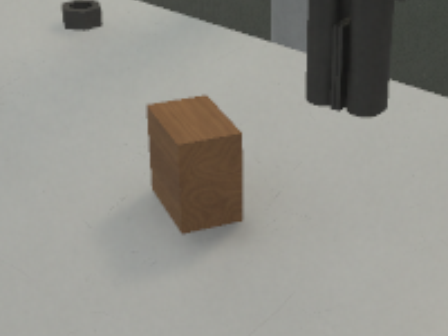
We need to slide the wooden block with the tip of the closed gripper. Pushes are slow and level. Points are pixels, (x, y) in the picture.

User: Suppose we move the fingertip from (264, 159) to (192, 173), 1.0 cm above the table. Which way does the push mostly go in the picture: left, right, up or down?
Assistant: left

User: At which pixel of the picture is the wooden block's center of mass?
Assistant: (194, 162)

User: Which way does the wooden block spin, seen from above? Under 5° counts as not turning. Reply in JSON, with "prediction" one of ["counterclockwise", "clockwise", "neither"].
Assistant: {"prediction": "counterclockwise"}
